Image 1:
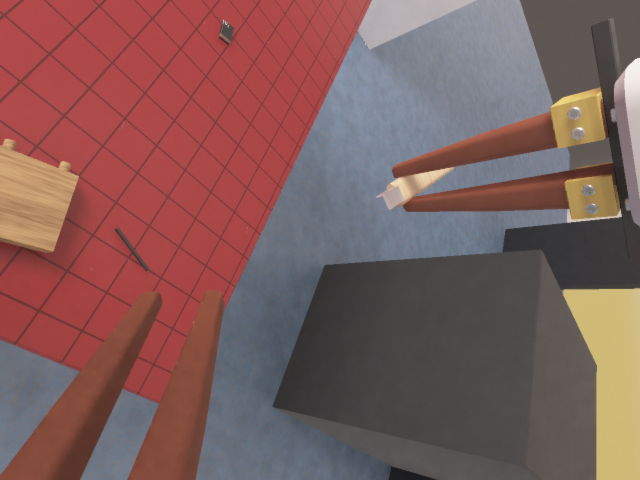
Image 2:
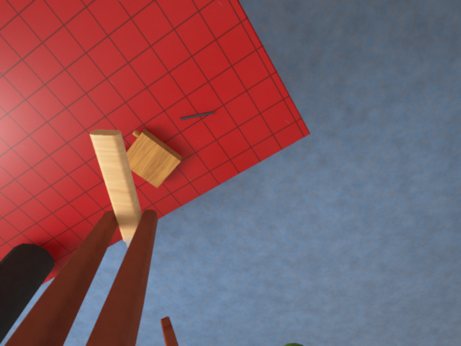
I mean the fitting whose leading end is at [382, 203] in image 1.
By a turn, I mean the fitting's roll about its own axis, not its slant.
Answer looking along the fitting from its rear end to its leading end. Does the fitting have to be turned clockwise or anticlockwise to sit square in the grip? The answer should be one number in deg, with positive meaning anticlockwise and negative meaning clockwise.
8
